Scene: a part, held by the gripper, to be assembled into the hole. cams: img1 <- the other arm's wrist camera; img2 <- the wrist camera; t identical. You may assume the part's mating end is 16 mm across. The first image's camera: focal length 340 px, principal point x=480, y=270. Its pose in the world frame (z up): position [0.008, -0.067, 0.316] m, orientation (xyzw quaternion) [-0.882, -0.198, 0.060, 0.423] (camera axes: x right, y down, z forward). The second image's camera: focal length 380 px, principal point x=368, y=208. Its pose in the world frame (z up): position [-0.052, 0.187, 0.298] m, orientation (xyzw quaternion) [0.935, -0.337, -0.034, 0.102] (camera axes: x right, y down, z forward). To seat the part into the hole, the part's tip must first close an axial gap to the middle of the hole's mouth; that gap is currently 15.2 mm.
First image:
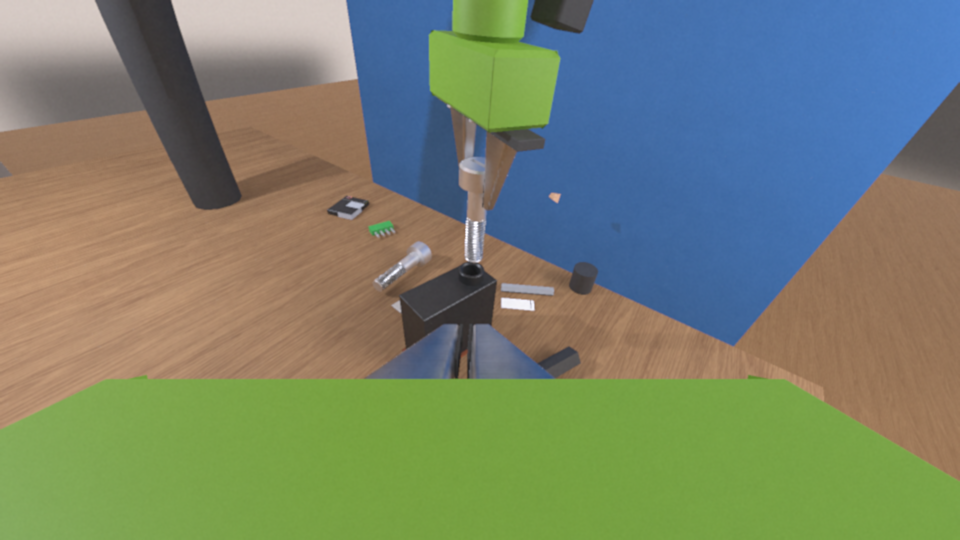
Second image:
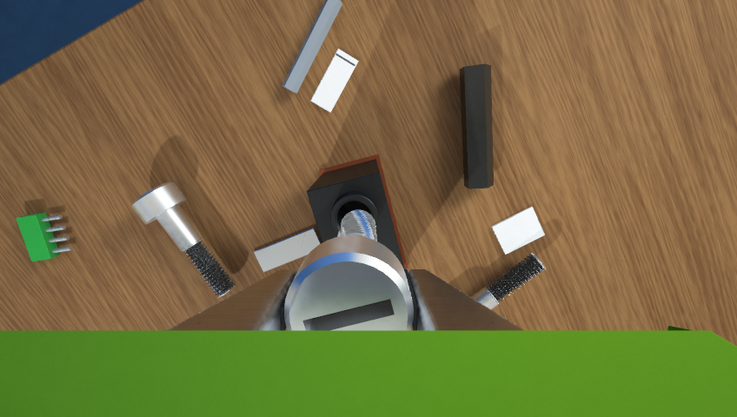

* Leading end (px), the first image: x=473, y=257
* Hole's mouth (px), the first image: x=471, y=269
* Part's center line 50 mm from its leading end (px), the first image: x=477, y=207
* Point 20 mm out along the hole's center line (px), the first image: x=472, y=251
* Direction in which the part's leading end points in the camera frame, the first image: [-0.07, 0.78, 0.63]
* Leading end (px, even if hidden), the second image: x=358, y=226
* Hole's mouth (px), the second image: x=354, y=218
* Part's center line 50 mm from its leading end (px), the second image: x=354, y=264
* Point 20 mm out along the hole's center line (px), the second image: x=352, y=229
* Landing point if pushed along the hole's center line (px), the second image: x=358, y=218
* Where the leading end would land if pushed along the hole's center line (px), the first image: x=472, y=270
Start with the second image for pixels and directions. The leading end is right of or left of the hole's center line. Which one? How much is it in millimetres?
Right, 2.3 mm
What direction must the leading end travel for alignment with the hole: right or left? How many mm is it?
Left, 2.3 mm
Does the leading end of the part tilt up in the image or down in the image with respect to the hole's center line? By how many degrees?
Down, 1°
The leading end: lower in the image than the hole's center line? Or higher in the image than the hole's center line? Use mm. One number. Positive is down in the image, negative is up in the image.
-0.1
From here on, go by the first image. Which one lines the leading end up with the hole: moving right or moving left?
Left
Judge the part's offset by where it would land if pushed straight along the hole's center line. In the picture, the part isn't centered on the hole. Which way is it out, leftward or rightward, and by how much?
Rightward, 1.1 mm
